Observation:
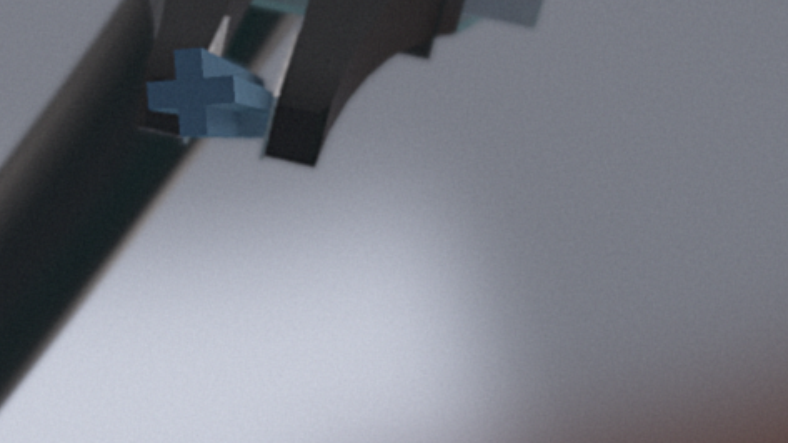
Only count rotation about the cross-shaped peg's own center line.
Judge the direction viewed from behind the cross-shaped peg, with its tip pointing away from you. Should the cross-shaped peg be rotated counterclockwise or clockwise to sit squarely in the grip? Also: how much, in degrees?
counterclockwise, 17°

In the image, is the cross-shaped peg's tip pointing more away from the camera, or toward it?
toward

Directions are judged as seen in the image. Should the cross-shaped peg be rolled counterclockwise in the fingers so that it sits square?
no

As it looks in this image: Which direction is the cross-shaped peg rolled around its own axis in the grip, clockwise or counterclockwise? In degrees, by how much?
counterclockwise, 17°
